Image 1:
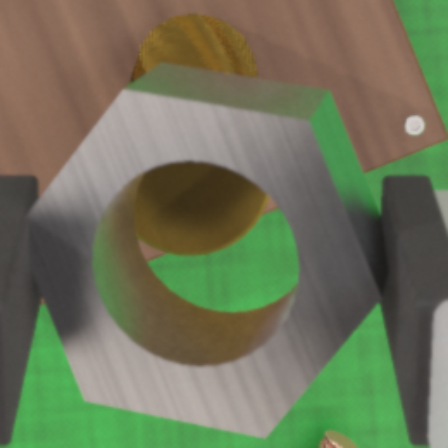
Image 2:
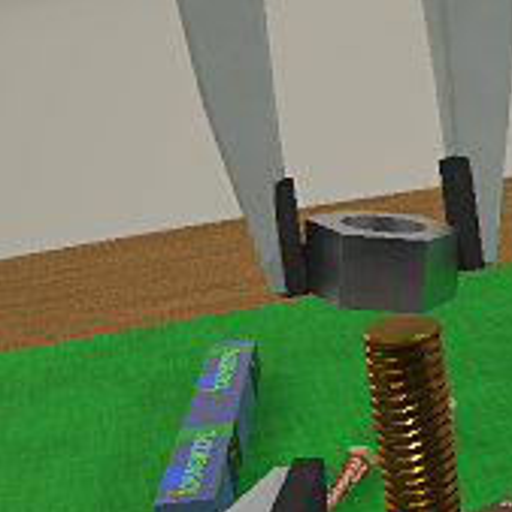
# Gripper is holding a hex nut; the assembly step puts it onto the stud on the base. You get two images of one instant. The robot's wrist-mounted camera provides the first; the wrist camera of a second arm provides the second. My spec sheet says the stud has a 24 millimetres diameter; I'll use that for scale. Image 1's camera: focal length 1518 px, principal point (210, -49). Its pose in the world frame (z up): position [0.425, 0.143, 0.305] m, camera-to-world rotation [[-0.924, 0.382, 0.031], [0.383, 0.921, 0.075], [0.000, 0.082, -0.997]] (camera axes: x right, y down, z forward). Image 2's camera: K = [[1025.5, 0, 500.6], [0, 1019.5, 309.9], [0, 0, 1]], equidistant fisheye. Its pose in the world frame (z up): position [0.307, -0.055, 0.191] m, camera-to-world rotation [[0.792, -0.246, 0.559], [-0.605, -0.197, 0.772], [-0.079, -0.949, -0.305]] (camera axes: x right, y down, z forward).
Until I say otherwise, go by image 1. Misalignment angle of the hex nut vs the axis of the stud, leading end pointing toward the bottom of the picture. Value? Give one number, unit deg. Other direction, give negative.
0

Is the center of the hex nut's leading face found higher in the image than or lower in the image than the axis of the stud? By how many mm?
3.6 mm lower

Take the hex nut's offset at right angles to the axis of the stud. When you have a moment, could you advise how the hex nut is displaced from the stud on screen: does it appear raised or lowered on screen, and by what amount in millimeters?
Lowered, 3.6 mm

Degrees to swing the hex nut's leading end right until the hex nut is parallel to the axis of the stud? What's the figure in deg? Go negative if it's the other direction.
-11

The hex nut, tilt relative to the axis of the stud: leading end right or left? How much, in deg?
11° right
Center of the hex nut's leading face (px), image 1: (226, 219)
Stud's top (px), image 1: (189, 175)
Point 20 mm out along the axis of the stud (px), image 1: (187, 212)
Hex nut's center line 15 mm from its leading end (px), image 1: (203, 251)
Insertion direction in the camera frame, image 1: [0.00, -0.08, 1.00]
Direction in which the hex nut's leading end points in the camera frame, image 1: [0.19, -0.09, 0.98]
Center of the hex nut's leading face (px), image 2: (378, 294)
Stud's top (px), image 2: (401, 326)
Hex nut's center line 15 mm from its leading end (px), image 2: (382, 242)
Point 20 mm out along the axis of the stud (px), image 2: (393, 259)
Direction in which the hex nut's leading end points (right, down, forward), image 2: [-0.11, 0.96, 0.25]
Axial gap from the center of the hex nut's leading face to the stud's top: 9.6 mm
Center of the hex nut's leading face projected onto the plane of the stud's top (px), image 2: (382, 325)
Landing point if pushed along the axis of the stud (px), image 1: (225, 201)

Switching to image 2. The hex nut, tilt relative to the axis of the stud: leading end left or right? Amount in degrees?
11° left

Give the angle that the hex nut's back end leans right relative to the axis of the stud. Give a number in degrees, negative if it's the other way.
11
